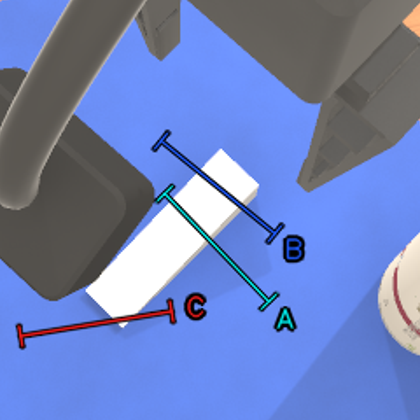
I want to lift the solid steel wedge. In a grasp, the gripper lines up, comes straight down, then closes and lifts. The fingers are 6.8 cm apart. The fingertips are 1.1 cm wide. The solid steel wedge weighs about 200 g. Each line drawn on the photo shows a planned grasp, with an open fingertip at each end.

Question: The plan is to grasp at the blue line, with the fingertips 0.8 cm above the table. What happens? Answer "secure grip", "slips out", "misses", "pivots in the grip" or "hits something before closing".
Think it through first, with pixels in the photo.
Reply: Open fingertips: (161, 140) and (274, 233)
Way in: clear.
The fingers overlap it by 1.2 cm from their tips.
Width at the pads: 2.3 cm
Once gripped, the pads press on it head-on.
Weight: about 200 g
Center of mass: (188, 223), 2.2 cm horizontally from the middle of where it's gripped
The pads can hold that.
Answer: secure grip
